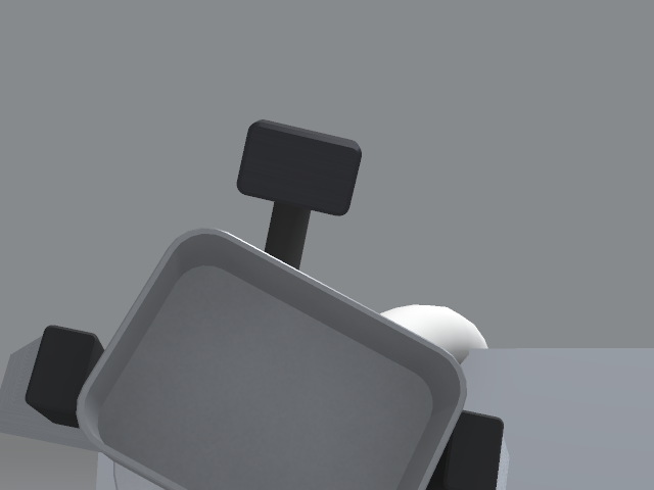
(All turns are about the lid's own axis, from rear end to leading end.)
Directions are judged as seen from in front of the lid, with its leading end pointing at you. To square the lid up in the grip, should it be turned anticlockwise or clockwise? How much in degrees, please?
anticlockwise, 17°
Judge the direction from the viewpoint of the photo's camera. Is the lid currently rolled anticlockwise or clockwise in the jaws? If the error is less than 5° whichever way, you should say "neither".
clockwise
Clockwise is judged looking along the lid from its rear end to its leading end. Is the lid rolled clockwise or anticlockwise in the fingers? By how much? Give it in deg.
anticlockwise, 17°
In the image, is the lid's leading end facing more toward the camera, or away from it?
toward
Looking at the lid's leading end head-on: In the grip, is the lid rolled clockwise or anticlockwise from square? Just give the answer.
clockwise
